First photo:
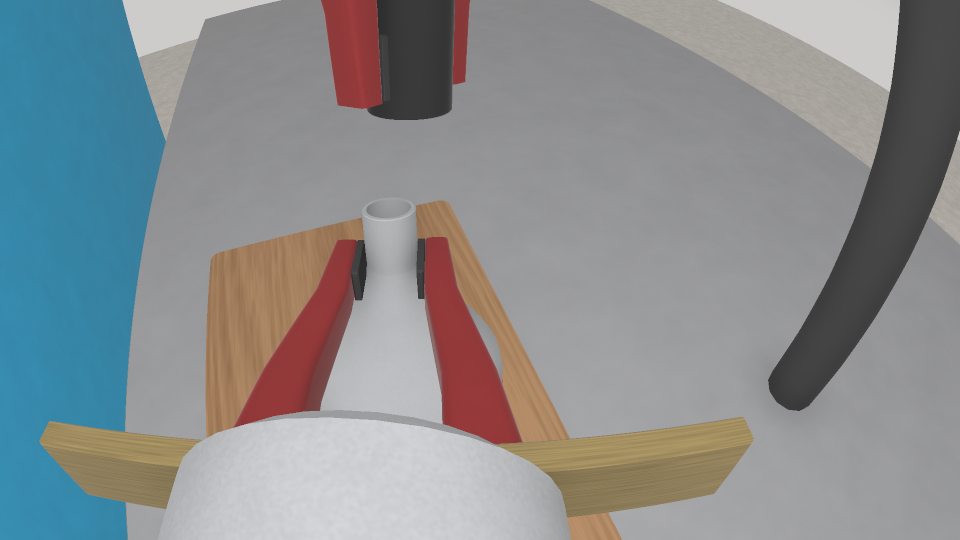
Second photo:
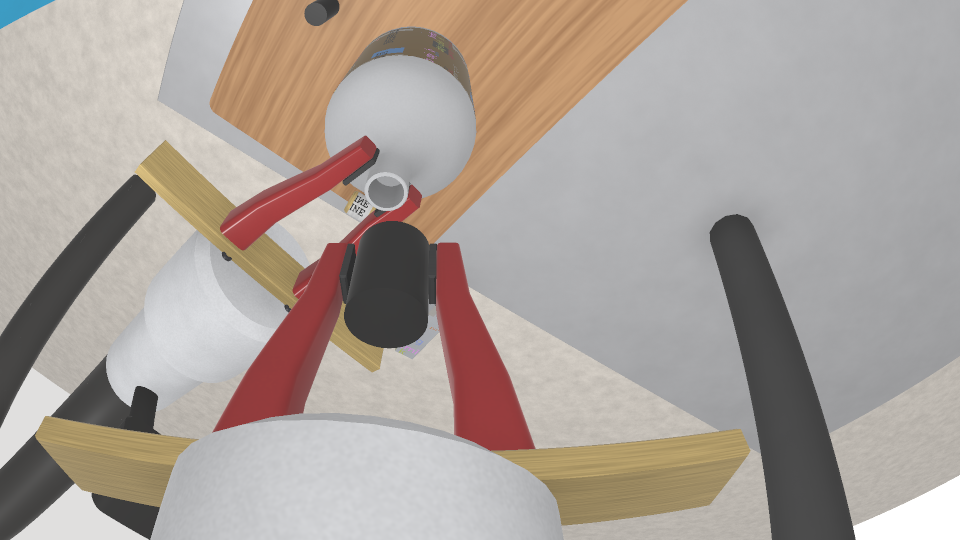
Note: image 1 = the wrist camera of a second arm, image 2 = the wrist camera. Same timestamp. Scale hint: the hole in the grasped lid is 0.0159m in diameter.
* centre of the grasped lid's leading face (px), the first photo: (409, 108)
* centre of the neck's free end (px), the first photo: (388, 208)
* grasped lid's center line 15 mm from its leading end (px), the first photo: (409, 47)
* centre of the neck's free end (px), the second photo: (386, 192)
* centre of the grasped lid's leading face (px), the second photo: (394, 250)
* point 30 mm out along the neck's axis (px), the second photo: (375, 245)
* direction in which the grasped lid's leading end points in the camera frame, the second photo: [-0.05, -0.62, 0.78]
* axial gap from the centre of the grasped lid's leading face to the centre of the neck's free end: 26 mm
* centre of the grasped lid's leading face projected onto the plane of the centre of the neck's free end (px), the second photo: (400, 204)
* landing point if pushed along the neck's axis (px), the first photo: (413, 206)

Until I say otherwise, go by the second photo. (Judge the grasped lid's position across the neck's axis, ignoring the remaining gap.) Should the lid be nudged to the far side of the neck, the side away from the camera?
No

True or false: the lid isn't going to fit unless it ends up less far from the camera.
True

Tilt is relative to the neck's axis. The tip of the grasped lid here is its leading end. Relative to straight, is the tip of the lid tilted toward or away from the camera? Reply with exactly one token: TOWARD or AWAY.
TOWARD

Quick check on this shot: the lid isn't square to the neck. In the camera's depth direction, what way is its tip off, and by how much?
Toward the camera, 2°

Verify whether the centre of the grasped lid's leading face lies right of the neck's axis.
yes

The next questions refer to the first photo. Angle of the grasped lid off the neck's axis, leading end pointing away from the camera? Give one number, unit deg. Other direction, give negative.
1

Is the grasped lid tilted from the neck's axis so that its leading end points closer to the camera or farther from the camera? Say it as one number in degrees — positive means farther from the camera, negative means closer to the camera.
1
